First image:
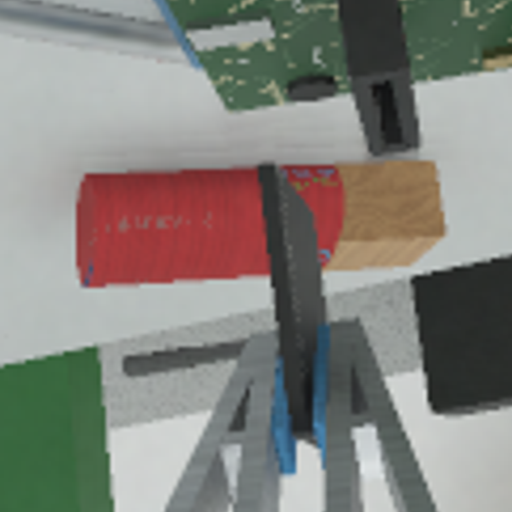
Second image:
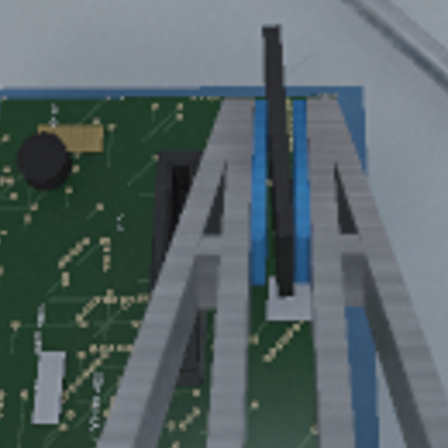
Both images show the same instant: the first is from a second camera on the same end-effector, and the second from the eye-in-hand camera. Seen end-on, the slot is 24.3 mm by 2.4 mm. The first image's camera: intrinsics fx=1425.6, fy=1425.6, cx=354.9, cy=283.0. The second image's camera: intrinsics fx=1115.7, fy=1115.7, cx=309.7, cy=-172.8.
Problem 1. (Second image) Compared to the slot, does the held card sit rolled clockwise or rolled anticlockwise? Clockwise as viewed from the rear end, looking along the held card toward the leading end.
anticlockwise
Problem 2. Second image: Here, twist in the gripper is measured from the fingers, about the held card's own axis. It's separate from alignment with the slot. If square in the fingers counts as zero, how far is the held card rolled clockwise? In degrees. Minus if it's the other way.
-4
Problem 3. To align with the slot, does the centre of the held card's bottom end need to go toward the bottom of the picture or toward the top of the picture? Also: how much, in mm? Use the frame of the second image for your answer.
6 mm down
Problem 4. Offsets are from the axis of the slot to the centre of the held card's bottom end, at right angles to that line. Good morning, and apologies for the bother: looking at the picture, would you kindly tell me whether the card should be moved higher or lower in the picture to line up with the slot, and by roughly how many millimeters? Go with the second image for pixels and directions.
Lower, by 6 mm
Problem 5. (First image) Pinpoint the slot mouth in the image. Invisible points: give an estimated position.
[388, 118]
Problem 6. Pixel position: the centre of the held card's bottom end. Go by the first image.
[287, 189]
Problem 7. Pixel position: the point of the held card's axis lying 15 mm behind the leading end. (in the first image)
[301, 306]
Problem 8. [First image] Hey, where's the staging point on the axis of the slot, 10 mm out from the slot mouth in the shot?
[399, 197]
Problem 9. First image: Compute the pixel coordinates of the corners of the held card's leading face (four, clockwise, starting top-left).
[256, 164], [274, 160], [313, 211], [298, 214]
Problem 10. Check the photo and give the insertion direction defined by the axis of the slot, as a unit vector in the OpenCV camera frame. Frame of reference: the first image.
[-0.13, -0.97, 0.22]
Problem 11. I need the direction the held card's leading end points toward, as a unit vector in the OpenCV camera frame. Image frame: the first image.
[-0.13, -0.97, 0.22]
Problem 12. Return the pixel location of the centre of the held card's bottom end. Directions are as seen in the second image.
[279, 202]
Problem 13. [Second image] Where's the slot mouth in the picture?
[176, 254]
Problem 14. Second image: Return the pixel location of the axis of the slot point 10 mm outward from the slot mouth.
[170, 237]
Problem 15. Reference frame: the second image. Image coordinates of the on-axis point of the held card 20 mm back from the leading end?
[278, 158]
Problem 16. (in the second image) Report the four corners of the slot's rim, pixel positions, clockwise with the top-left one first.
[172, 164], [189, 164], [181, 352], [162, 353]
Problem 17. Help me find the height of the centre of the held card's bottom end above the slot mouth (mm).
5
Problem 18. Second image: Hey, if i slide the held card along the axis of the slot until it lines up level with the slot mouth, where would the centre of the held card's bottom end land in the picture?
[279, 212]
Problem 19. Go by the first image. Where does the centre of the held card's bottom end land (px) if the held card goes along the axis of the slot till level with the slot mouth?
[282, 149]
